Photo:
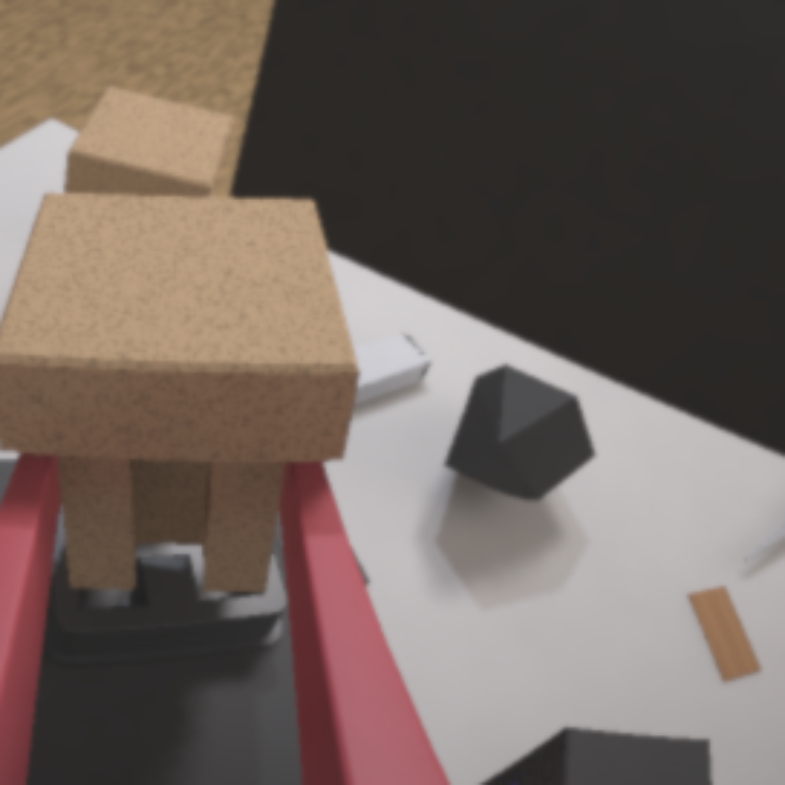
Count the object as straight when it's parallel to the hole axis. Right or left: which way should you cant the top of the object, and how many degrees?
Right, 9.0 degrees
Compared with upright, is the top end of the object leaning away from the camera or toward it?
away
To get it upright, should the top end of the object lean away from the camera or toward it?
toward
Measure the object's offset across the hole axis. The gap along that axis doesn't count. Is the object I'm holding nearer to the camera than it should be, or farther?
It's nearer than it should be.
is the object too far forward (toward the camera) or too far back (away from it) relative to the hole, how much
too far forward, 7 mm
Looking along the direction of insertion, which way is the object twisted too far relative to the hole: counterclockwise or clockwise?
clockwise
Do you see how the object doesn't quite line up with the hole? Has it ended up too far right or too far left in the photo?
It's ended up too far right.
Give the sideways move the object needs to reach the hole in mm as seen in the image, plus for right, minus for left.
-2 mm
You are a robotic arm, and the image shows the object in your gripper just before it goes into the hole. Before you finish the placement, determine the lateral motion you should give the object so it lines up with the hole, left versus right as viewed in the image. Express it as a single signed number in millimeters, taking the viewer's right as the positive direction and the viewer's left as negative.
-2 mm
